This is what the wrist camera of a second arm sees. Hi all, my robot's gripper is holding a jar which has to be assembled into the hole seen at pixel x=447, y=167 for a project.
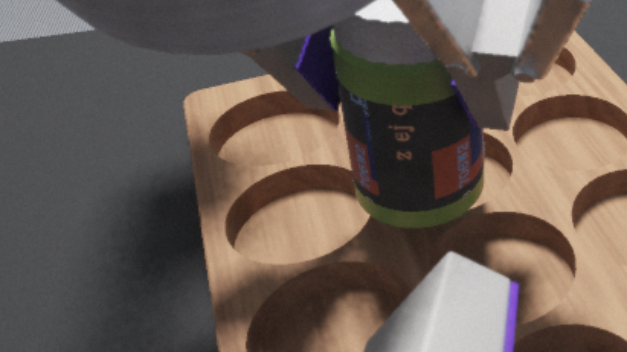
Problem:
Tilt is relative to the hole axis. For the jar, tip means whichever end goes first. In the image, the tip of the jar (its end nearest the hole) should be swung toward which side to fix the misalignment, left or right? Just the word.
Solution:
right
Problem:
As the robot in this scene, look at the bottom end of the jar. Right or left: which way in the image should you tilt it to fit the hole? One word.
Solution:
right
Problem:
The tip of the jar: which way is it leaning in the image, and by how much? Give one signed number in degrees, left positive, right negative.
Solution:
2°
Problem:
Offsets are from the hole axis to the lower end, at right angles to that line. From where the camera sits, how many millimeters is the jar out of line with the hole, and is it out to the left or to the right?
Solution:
8.8 mm, to the left
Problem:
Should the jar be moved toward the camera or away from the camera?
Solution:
away from the camera
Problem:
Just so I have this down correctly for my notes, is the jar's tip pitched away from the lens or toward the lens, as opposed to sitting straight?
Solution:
Away
